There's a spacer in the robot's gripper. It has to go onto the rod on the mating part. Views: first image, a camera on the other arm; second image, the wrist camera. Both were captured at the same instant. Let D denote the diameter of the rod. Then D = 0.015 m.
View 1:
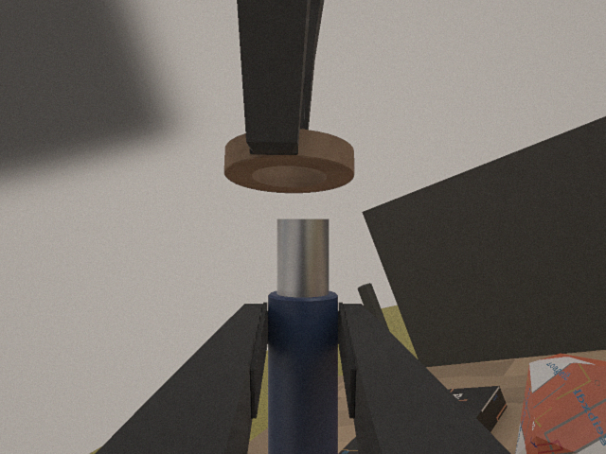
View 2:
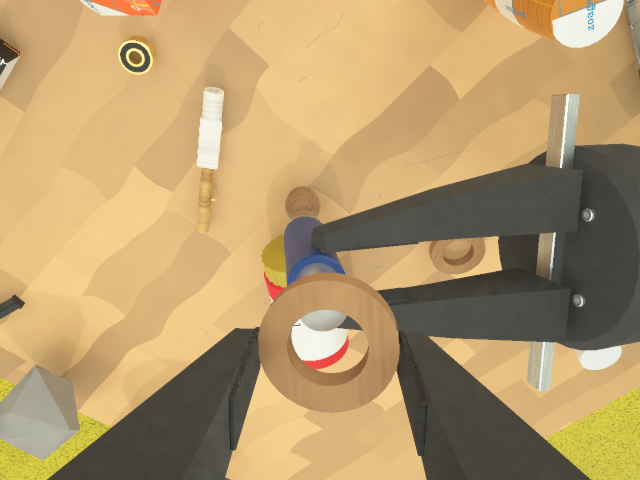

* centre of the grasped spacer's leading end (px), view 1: (289, 177)
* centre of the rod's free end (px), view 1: (303, 219)
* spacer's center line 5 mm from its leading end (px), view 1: (289, 160)
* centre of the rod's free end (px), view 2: (323, 307)
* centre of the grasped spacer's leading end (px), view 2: (330, 337)
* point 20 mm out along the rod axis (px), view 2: (330, 336)
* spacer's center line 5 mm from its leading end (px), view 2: (328, 344)
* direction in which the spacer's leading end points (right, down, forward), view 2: [0.11, -0.22, 0.97]
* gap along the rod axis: 12 mm
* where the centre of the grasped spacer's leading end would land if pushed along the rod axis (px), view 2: (325, 320)
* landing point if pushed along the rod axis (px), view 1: (289, 219)
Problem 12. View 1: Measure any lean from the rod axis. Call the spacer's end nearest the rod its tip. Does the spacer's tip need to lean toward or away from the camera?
It needs to lean away from the camera.
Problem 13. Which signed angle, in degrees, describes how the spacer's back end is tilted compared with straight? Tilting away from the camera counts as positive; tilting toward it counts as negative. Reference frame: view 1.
+11°
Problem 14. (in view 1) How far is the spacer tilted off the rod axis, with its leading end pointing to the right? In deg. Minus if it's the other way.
-1
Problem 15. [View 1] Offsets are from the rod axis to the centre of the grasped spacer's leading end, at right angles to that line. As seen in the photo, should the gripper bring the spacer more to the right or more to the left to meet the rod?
It should bring it more to the right.
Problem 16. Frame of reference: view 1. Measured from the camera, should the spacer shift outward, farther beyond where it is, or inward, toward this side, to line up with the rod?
Outward
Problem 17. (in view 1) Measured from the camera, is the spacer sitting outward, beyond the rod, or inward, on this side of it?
Inward
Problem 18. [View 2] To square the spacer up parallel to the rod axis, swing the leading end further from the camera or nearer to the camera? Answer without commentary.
nearer
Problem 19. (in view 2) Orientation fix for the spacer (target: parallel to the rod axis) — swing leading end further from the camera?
no
